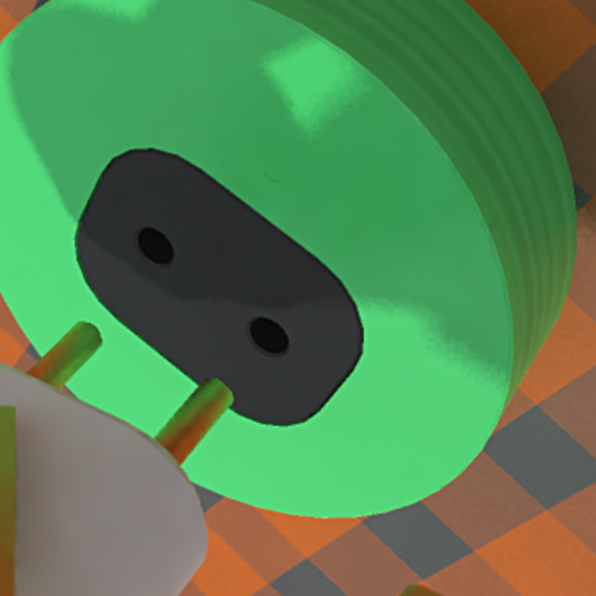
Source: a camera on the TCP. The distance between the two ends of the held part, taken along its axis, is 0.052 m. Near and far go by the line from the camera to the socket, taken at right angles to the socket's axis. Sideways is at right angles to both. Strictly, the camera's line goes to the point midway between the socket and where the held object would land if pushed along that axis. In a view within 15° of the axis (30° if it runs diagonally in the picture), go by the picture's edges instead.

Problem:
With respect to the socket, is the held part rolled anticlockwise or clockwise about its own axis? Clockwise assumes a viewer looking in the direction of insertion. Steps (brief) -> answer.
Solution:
Across its tip, its midline runs from x=77, y=326 to x=234, y=395
Matched to the socket, that would run from x=81, y=301 to x=227, y=420
So it's rolled about 24° anticlockwise
=> Anticlockwise

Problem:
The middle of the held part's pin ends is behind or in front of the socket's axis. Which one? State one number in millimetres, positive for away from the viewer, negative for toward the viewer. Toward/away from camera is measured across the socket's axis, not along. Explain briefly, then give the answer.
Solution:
Tip at x=153, y=360, socket at x=209, y=292
Gap along the axis ≈ 15.4 mm
Pushed straight in, it lands at x=215, y=293
Its miss has a component of 3.2 px toward the viewer
Scale that way ≈ 5.18 px/mm
Offset = 3.2 / 5.18 = 0.6 mm
=> -0.6

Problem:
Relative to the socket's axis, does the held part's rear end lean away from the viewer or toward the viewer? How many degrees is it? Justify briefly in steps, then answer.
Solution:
Tip at x=153, y=360
20 mm back along its center line: x=55, y=467
If it were straight, that would be at x=58, y=461
The difference has a component of 6.6 px away from the viewer
At about 4.84 px/mm, that's 6.6 / 4.84 = 1.4 mm
Its rear end leans asin(1.4 / 20) = 4° that way, so its tip points toward the viewer
=> Away, 4°

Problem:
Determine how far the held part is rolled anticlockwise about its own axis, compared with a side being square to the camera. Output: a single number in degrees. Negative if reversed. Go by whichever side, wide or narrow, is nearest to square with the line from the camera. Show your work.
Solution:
Across its tip, its midline runs from x=77, y=326 to x=234, y=395
Square to the camera, that would run from x=84, y=296 to x=223, y=424
So it's rolled about 31° anticlockwise
=> 31
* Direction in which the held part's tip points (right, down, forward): [0.57, -0.53, 0.62]
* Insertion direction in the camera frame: [0.55, -0.49, 0.67]
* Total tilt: 4°
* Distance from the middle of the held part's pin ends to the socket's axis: 0.9 mm
